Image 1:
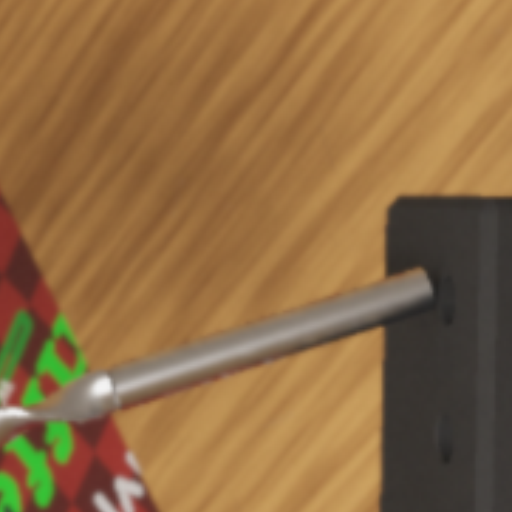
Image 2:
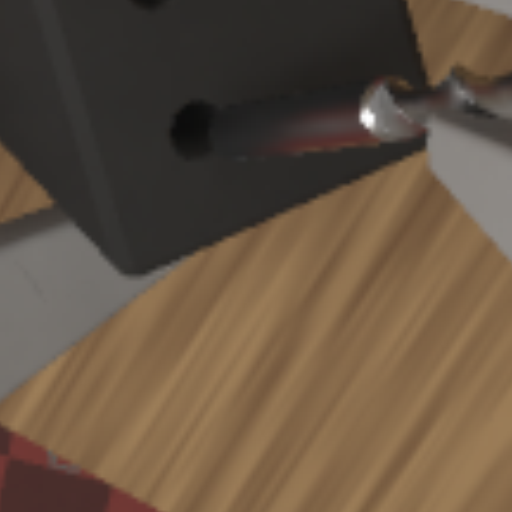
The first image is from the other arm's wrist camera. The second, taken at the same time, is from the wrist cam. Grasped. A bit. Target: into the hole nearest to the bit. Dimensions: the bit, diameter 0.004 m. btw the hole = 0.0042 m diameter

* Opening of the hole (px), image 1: (446, 299)
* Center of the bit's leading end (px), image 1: (430, 287)
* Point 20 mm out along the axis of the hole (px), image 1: (224, 301)
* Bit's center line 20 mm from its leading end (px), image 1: (216, 356)
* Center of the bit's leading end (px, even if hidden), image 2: (232, 133)
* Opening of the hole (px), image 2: (199, 129)
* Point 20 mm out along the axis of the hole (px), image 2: (301, 214)
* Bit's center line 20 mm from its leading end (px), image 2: (337, 117)
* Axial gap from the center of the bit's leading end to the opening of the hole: 0.7 mm
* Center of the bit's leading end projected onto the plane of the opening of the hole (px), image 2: (229, 130)
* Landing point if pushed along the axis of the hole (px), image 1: (437, 287)

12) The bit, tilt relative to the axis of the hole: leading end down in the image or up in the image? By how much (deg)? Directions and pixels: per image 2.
Down, 19°

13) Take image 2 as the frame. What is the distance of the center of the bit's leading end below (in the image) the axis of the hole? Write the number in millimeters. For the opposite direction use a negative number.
+0.3

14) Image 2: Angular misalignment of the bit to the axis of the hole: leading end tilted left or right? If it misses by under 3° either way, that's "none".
none

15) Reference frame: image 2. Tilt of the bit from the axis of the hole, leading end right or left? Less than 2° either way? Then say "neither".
neither

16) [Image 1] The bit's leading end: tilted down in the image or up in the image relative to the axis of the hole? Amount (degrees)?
Up, 17°

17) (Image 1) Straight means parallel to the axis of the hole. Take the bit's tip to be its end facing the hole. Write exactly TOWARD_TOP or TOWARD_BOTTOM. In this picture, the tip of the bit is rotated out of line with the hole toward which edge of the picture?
TOWARD_TOP
